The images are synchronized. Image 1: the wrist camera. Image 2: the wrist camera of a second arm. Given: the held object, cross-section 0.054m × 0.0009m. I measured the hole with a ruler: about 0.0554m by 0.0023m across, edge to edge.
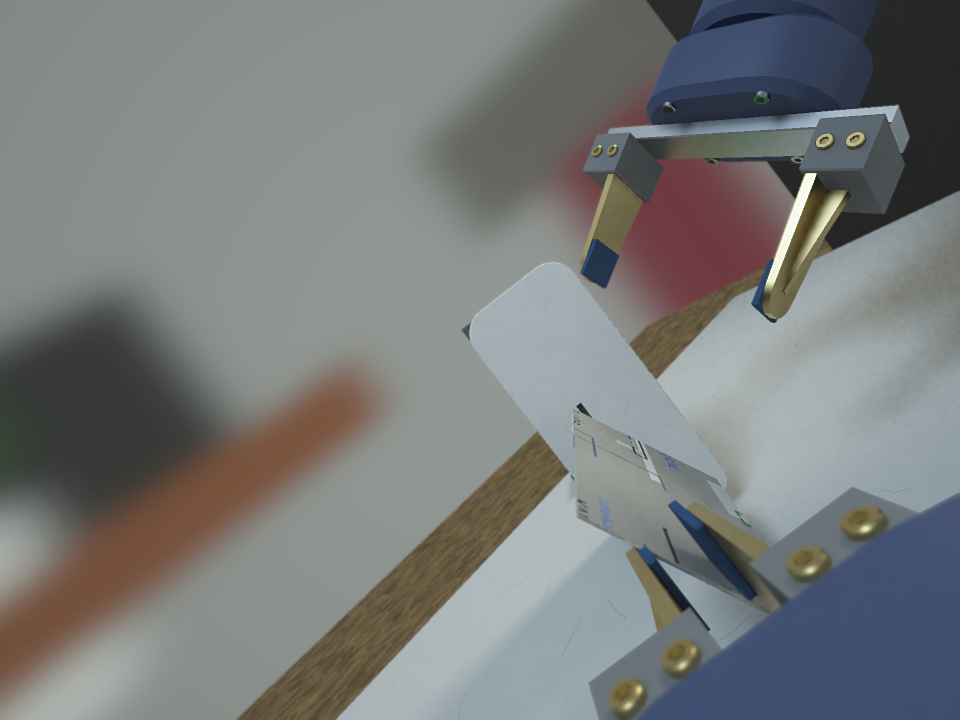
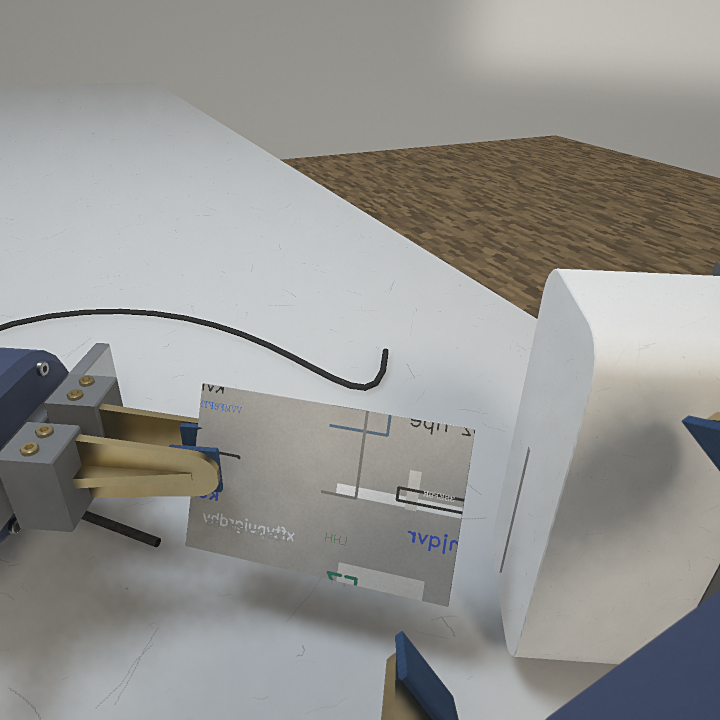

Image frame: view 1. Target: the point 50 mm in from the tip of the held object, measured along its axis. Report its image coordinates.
(670, 503)
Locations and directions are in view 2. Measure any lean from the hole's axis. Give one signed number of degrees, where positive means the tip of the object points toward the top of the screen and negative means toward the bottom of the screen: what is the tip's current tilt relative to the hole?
-7.6
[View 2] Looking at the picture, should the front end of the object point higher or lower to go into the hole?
higher
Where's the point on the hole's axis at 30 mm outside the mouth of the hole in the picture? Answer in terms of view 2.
(416, 510)
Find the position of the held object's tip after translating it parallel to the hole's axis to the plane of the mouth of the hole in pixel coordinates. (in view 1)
(629, 435)
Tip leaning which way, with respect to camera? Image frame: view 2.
Toward the camera.
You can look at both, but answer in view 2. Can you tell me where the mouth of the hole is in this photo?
(513, 517)
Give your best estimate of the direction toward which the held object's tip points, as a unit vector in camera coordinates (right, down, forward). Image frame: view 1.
[0.15, -0.15, 0.98]
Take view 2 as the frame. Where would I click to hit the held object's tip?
(461, 519)
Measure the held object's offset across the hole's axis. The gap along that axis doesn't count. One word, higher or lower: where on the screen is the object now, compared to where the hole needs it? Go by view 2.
lower
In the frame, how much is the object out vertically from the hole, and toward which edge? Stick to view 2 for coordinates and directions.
1.5 mm, toward the bottom edge
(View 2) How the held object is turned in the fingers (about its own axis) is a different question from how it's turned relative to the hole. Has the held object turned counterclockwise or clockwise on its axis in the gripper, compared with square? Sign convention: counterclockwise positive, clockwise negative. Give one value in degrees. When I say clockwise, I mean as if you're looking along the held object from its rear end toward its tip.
26.8
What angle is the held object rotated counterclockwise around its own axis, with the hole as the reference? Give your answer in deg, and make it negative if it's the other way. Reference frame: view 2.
26.8
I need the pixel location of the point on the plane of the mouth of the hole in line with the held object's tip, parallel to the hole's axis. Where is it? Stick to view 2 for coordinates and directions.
(521, 522)
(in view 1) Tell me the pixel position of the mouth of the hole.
(622, 462)
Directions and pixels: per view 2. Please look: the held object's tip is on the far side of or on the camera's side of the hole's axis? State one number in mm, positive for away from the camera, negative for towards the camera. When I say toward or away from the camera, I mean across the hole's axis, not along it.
-10.4
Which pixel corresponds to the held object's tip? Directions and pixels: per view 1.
(643, 444)
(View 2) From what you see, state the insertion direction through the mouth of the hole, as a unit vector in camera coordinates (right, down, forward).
[1.00, 0.05, -0.04]
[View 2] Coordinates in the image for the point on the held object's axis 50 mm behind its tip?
(299, 486)
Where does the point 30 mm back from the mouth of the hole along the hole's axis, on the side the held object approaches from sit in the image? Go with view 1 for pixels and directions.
(646, 482)
